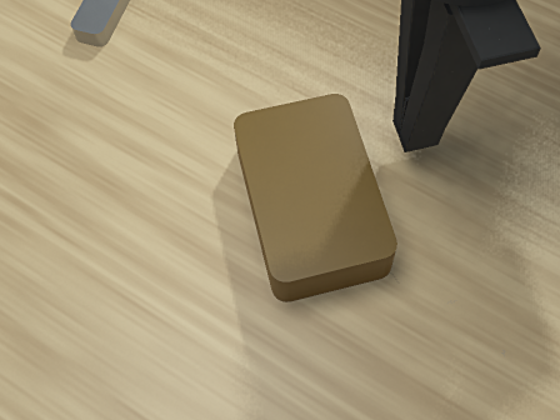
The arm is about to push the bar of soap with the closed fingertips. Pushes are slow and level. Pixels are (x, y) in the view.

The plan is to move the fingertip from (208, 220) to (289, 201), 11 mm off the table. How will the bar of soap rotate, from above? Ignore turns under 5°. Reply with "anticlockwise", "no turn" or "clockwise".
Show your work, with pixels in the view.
In the view, it goes mostly right.
The center of mass is at (311, 194).
The push's line passes through the center of mass.
Pushing right, through the center of mass, slides it with almost no turn.
Answer: no turn
